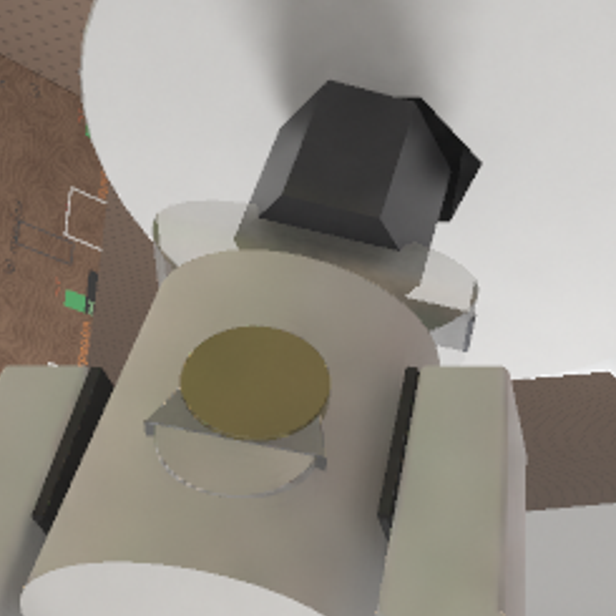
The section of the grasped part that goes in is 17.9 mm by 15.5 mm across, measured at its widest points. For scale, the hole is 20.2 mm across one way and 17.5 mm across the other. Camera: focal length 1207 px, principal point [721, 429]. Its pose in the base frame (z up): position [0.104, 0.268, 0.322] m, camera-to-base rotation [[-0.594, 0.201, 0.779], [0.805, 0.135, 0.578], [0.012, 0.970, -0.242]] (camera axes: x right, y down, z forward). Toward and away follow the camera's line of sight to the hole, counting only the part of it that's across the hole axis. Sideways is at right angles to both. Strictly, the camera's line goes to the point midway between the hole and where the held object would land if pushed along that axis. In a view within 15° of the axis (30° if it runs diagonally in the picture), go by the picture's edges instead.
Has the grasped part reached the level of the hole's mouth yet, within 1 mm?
yes
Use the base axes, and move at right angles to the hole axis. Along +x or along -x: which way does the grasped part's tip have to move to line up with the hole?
+x
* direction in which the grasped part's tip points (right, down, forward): [0.05, -0.80, 0.60]
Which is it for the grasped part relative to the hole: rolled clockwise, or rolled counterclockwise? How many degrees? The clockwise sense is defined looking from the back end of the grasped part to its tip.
clockwise, 16°
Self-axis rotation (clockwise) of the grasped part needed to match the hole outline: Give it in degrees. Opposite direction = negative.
-16
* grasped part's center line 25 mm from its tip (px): [309, 318]
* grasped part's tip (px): [368, 145]
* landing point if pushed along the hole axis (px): [369, 141]
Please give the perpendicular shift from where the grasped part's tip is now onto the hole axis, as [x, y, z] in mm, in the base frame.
[1.3, 2.9, 1.2]
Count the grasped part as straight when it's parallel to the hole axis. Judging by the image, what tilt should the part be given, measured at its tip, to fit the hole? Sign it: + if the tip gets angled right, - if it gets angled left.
-3°
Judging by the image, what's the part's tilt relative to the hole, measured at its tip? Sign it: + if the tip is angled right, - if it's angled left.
3°
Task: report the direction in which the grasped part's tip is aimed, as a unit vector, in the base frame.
[0.28, 0.28, -0.92]
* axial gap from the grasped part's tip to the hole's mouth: 1 mm
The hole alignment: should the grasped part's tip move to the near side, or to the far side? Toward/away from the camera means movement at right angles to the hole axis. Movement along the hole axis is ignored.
far side
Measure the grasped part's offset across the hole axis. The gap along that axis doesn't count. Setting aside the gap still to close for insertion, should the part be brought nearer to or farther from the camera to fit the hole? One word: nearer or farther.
farther
